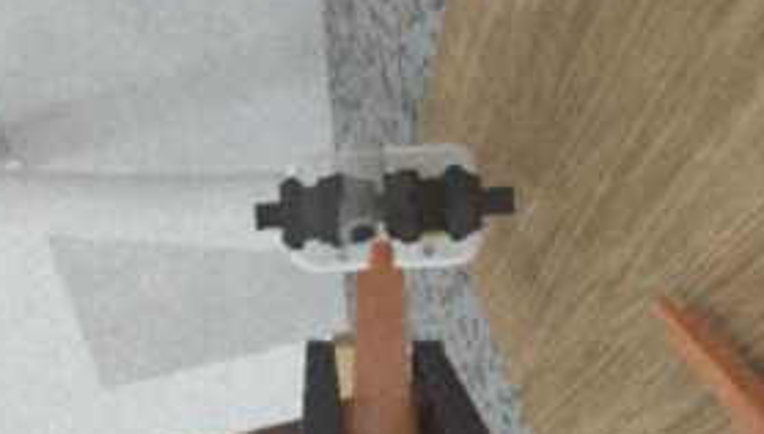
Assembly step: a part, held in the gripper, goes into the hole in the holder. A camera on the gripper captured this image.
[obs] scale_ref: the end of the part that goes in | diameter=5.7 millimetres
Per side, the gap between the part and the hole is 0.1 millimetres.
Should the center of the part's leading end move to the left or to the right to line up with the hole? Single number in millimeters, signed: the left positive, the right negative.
+4.4
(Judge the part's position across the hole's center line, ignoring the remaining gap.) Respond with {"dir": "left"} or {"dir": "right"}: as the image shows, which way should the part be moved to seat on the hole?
{"dir": "left"}
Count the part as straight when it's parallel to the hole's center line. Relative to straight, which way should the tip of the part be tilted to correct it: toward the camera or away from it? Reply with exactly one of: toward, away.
away
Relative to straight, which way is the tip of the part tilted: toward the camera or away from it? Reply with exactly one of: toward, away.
toward
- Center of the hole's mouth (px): (362, 235)
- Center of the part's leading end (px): (381, 248)
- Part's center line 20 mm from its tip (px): (381, 310)
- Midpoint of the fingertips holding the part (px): (371, 378)
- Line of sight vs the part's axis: 41°
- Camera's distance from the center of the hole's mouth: 20.2 cm
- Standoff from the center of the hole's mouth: 4.8 mm
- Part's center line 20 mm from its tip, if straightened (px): (382, 307)
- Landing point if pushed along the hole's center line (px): (381, 235)
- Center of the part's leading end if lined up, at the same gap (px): (362, 248)
